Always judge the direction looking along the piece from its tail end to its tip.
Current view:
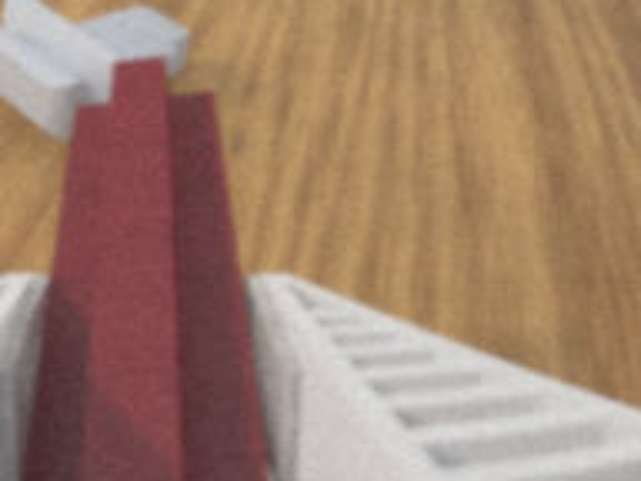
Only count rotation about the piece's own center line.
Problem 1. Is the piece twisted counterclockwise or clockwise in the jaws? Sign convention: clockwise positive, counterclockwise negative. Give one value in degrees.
-7
